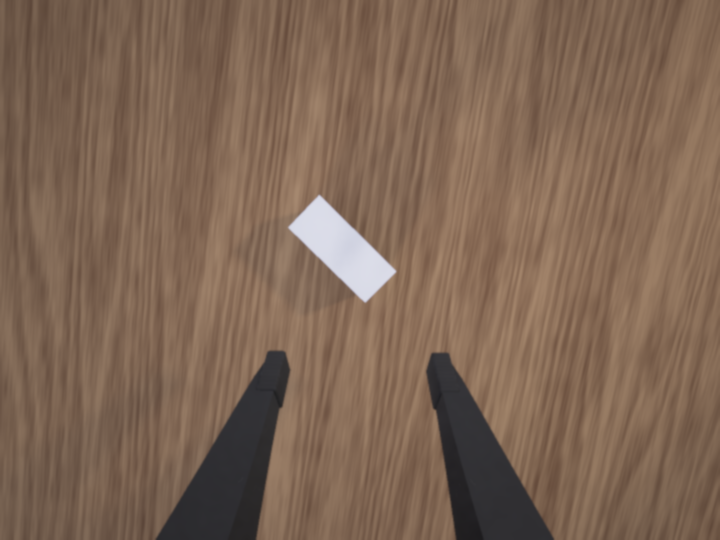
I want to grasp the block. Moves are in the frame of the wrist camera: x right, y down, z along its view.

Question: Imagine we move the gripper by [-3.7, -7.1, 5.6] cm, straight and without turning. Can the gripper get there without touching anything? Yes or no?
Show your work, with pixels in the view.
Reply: Path of the gripper's tip: [358, 361] to [299, 219]
Height above the table: 6.3 cm to 0.1 cm
After 4.7 cm, a finger hits the block at [382, 283].
Answer: No

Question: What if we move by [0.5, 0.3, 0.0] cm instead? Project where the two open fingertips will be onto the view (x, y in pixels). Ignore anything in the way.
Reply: [299, 367] and [439, 369]

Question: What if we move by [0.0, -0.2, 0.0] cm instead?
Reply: [288, 356] and [428, 358]

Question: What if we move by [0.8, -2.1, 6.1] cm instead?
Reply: [324, 298] and [417, 299]

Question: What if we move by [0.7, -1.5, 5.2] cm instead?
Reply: [322, 308] and [419, 309]

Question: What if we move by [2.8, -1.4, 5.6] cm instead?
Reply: [355, 308] and [451, 310]

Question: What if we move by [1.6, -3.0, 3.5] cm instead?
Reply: [333, 285] and [441, 286]
